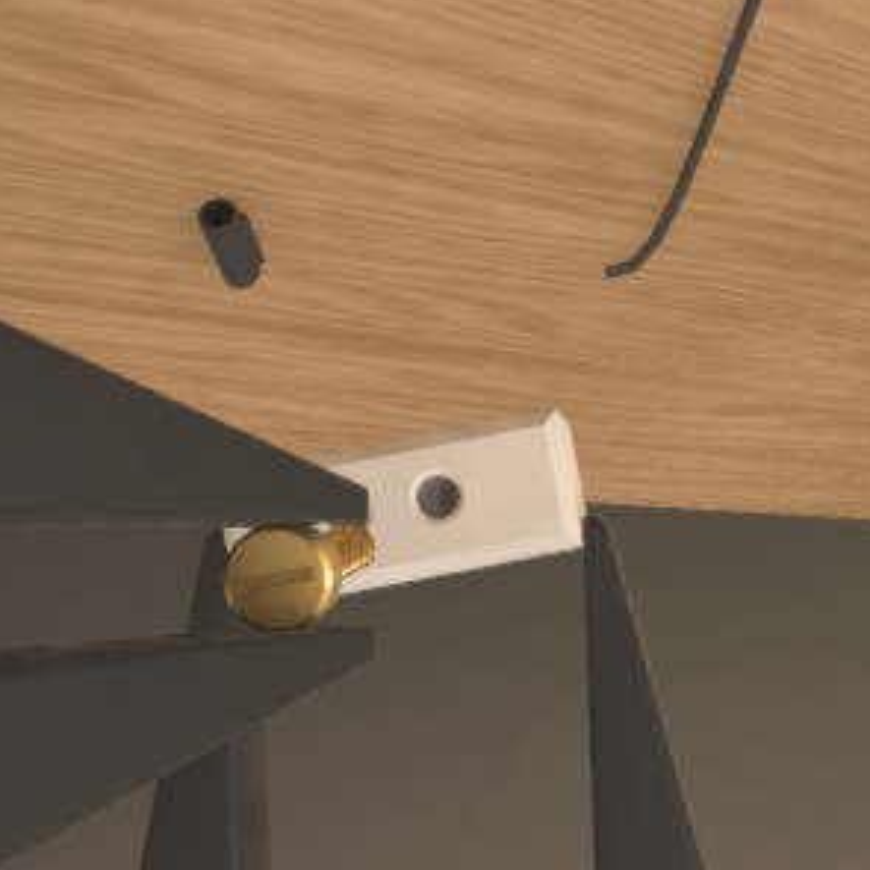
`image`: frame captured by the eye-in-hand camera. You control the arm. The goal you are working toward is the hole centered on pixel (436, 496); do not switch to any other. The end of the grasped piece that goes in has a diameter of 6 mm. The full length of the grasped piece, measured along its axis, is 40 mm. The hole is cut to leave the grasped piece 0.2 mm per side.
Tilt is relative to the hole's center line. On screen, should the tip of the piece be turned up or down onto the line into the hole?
down

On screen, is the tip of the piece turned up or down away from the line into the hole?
up

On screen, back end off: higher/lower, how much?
Lower, 5°

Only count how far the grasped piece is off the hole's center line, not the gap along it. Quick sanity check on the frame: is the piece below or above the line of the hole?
Below

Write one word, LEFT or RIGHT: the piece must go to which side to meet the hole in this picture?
RIGHT
